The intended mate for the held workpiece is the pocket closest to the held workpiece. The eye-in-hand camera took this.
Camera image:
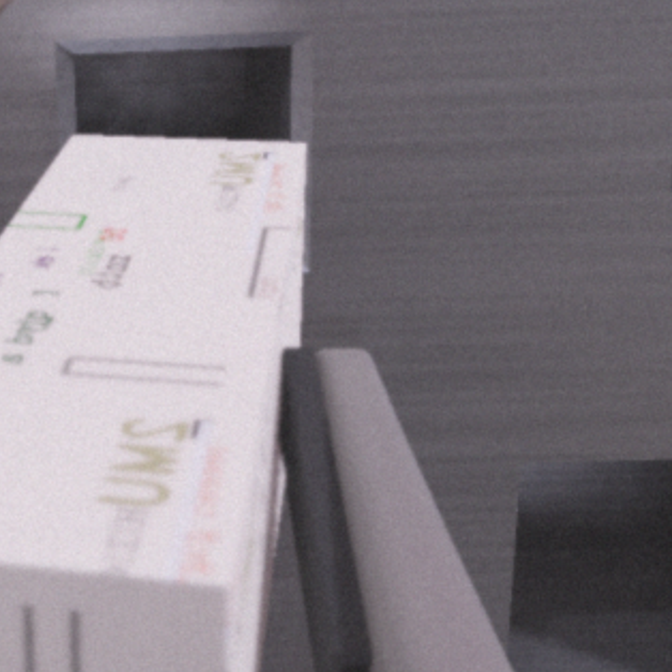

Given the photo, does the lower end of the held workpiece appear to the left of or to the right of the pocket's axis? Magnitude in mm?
left, 2.1 mm
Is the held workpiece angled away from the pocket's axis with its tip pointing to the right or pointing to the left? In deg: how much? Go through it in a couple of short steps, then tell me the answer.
Tip at [186, 247]
50 mm back along its center line: [97, 498]
If it were straight, that would be at [247, 507]
The difference has a component of 143.1 px to the left
At about 14.59 px/mm, that's 143.1 / 14.59 = 9.8 mm
Its rear end leans asin(9.8 / 50) = 11° that way, so its tip points to the right
Final answer: right, 11°
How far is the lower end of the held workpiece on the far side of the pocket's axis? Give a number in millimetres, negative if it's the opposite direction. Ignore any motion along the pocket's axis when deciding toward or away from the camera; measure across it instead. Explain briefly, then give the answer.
Tip at [186, 247], pocket at [185, 158]
Gap along the axis ≈ 16.6 mm
Pushed straight in, it lands at [174, 195]
Its miss has a component of 32.7 px further from the camera
Scale that way ≈ 8.53 px/mm
Offset = 32.7 / 8.53 = 3.8 mm
Final answer: +3.8
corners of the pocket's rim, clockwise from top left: [73, 58], [294, 49], [291, 255], [80, 262]
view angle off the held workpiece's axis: 22°
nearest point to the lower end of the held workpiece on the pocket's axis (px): [198, 208]
